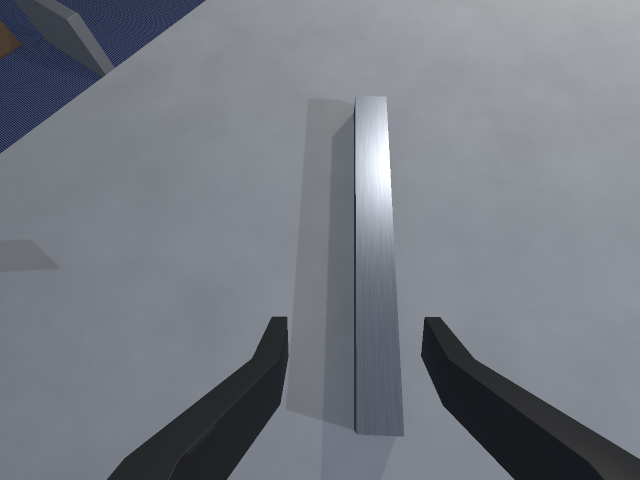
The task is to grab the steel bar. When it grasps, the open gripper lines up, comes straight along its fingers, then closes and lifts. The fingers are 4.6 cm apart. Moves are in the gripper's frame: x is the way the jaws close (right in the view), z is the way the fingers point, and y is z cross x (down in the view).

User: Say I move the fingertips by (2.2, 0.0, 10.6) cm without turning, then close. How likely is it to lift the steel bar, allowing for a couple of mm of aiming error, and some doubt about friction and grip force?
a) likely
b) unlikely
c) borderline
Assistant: a

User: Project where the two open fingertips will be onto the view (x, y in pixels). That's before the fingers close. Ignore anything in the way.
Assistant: (339, 244) and (411, 243)

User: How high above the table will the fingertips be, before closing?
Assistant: 1.3 cm
